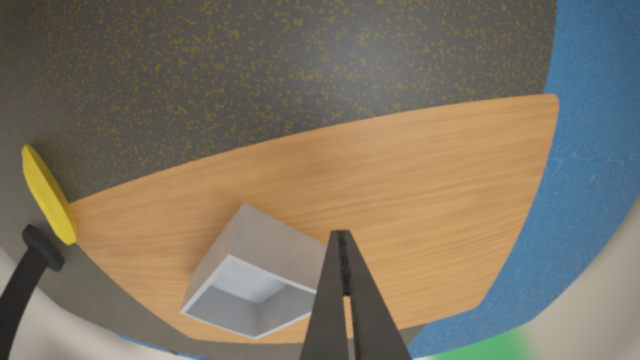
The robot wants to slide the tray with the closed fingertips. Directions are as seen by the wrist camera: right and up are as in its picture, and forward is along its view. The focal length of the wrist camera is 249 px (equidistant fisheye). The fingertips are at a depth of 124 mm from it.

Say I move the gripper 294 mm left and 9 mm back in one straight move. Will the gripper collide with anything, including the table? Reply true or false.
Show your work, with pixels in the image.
Path of the gripper's tip: (339, 232) to (25, 207)
Height above the table: 33 mm to 33 mm
Nothing is in the way.
Answer: false

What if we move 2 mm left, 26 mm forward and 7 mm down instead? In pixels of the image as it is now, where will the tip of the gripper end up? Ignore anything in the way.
(332, 234)

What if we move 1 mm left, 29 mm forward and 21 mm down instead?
(334, 255)

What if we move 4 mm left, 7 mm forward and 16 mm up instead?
(331, 200)

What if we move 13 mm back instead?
(342, 238)

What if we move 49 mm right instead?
(429, 229)

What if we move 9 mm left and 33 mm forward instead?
(321, 221)
